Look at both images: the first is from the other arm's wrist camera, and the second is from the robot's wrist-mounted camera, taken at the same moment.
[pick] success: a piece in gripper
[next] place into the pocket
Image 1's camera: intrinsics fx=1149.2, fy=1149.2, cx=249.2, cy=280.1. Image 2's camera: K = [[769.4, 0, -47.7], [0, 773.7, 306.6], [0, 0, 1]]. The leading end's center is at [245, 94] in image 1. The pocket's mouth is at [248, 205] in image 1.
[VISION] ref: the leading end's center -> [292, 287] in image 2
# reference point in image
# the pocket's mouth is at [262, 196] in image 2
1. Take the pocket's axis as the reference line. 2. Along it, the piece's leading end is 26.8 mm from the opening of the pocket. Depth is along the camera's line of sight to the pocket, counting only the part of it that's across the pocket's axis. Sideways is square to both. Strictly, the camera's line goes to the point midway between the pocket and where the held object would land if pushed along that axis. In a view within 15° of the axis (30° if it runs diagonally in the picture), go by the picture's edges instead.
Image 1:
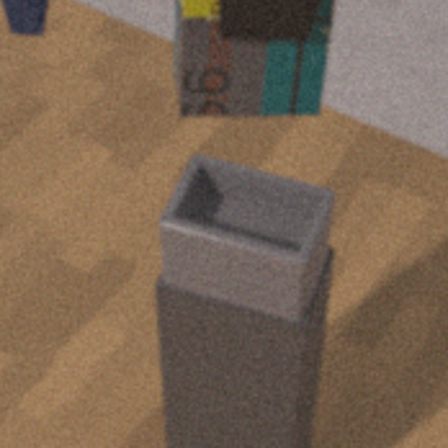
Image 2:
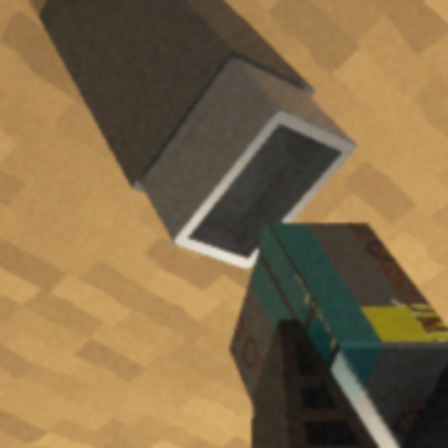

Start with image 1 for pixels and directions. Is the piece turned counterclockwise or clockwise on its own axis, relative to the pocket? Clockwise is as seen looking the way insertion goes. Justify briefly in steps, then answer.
Across its leading end, its midline runs from [179, 94] to [309, 94]
Matched to the pocket, that would run from [183, 78] to [308, 110]
So it's rolled about 26° counterclockwise
Answer: Counterclockwise
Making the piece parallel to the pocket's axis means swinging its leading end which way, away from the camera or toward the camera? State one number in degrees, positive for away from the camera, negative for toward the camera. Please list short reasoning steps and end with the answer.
If it were straight, the piece would be seen about 47° from end-on
It's seen about 56° from end-on
Its back end leans 56 - 47 = 9° away from the camera, so its leading end points toward the camera
Answer: +9
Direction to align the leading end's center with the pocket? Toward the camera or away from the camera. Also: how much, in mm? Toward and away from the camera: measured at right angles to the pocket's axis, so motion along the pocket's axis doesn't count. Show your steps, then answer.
Image 1: leading end at [245, 94], pocket at [248, 205]
Image 2: leading end at [292, 287], pocket at [262, 196]
Let g be the gap along the axis, d the offset away from image 1's camera, and s the offset to the right in image 1
s ≈ -1.2 mm
In image 1 it looks 22.6 mm out along the axis: 0.67 g + 0.75 d = 22.6
In image 2 it looks 16.3 mm out along the axis: 0.71 g - 0.53 d - 0.45 s = 16.3
Solving: g = 26.8 mm, d = 6.2 mm
Answer: 6.2 mm toward
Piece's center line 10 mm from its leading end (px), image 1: [248, 52]
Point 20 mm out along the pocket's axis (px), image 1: [249, 140]
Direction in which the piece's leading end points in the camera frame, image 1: [-0.08, 0.72, 0.68]
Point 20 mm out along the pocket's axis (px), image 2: [309, 258]
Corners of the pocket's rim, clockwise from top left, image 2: [279, 123], [343, 152], [248, 259], [186, 238]
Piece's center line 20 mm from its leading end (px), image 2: [335, 364]
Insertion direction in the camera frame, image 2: [-0.14, -0.68, 0.72]
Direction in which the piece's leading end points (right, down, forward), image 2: [0.00, -0.63, 0.78]
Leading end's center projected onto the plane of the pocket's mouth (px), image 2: [231, 200]
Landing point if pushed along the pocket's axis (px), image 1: [243, 183]
